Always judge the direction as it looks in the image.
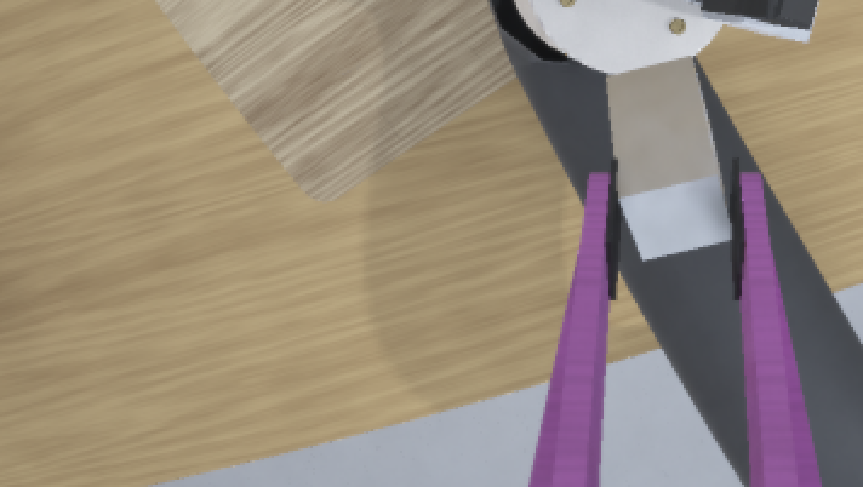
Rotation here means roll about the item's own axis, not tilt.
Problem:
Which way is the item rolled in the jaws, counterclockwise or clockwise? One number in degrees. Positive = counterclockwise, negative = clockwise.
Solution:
+12
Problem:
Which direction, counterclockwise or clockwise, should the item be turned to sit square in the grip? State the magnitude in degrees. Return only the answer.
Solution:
12° clockwise
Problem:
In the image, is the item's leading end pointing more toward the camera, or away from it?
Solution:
Away
